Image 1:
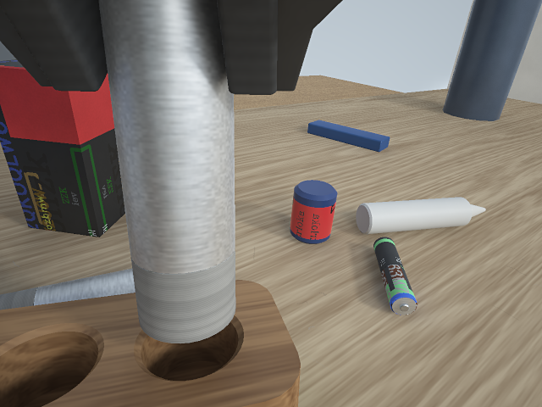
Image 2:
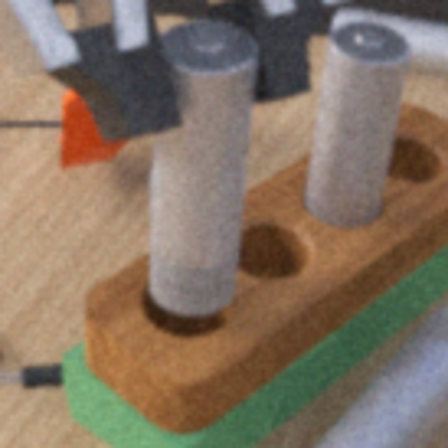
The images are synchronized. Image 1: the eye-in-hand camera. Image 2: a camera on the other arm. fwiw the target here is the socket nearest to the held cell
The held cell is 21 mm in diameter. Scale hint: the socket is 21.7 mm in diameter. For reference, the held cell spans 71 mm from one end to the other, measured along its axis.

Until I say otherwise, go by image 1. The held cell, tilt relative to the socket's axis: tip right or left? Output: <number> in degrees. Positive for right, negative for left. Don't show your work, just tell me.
0
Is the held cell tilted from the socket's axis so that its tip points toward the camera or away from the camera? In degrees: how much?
0°
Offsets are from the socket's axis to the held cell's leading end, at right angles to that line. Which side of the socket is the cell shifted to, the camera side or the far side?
The far side, 1.0 mm.
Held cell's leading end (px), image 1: (188, 311)
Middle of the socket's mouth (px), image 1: (190, 337)
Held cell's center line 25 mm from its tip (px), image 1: (182, 206)
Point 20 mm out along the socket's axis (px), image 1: (184, 259)
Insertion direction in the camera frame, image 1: [-0.02, 0.94, 0.33]
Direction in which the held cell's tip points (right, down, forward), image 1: [-0.03, 0.94, 0.33]
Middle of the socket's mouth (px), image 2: (188, 302)
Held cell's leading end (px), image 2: (192, 286)
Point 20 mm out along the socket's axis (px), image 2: (192, 243)
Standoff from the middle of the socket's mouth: 6.4 mm
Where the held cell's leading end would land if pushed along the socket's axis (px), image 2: (191, 304)
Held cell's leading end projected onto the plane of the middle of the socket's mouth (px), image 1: (190, 334)
